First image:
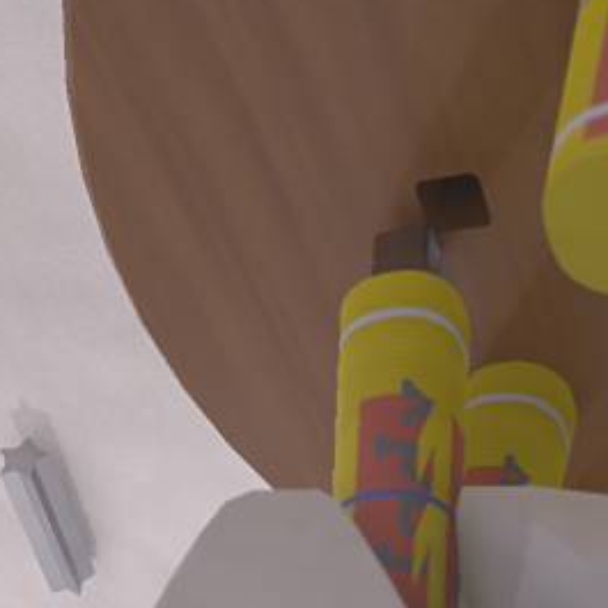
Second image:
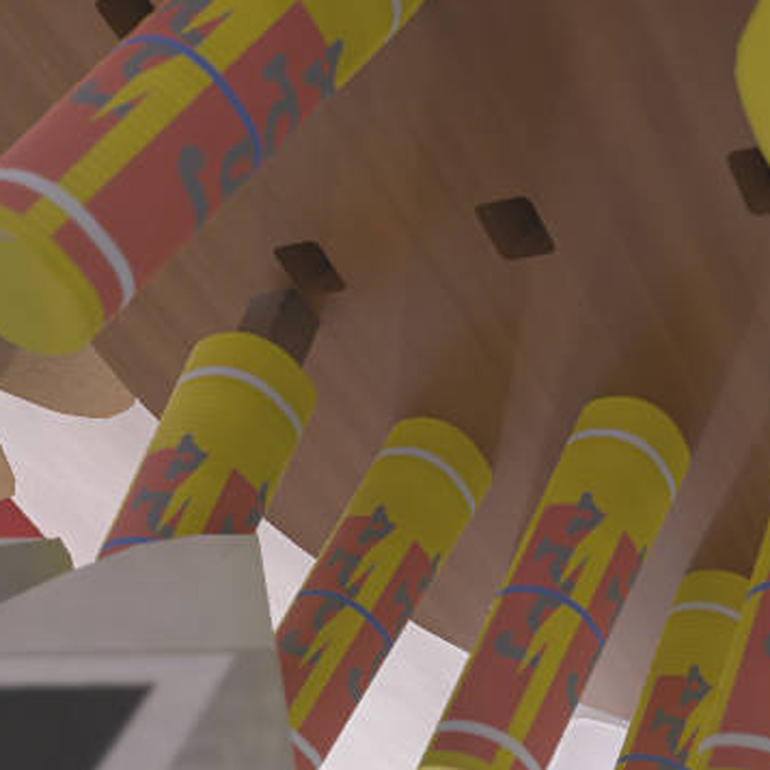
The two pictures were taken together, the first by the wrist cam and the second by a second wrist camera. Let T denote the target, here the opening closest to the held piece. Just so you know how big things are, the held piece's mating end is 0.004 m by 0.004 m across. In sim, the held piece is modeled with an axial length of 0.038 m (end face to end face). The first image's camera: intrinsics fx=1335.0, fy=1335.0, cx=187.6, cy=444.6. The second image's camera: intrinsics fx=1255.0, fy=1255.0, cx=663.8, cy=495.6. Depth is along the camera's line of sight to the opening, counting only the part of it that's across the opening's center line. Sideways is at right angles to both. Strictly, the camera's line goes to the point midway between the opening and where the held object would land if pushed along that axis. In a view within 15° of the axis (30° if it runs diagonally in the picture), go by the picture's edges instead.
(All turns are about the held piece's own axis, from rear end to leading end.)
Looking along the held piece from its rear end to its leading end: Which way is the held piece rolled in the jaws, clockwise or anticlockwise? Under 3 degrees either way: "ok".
Anticlockwise
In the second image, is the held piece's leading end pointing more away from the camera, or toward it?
Away
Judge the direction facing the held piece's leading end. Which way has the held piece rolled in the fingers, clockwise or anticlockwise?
Clockwise
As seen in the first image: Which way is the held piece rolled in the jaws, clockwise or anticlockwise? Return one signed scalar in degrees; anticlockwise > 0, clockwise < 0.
24.5
